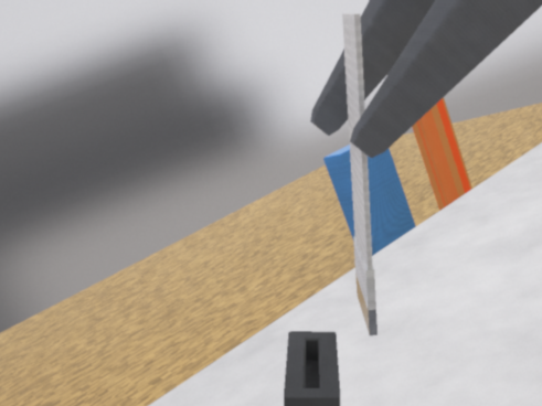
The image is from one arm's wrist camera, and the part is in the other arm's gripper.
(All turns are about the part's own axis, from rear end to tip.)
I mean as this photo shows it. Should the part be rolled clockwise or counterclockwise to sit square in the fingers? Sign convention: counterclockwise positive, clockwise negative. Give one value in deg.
+14

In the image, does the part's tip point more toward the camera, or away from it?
Away

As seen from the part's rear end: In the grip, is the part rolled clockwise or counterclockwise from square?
Clockwise
